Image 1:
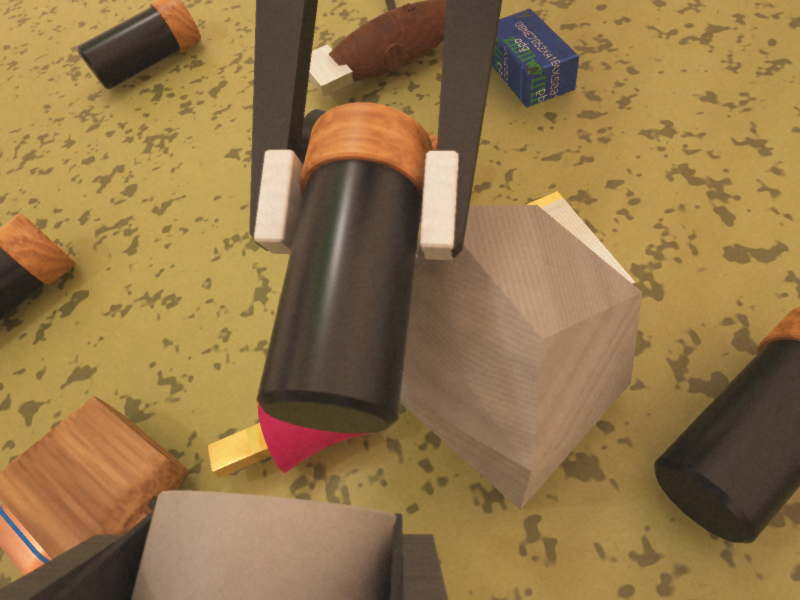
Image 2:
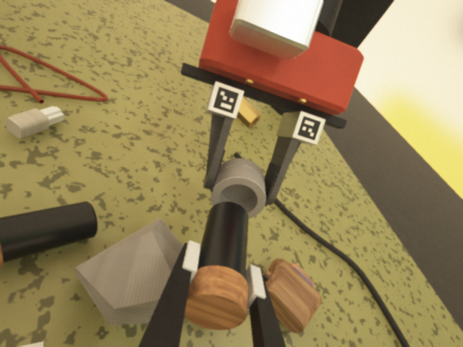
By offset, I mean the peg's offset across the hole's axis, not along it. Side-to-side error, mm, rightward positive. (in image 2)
-5.0 mm
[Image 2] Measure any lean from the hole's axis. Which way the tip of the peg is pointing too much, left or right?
It points too much to the right.
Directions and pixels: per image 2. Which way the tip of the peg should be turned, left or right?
It should be turned to the left.
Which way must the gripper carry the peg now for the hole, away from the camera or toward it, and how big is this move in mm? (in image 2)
Toward the camera, 1.4 mm.
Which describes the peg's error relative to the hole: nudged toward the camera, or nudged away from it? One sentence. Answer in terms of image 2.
It's nudged away from the camera.
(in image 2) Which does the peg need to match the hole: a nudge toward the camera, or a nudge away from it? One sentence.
It needs a nudge toward the camera.
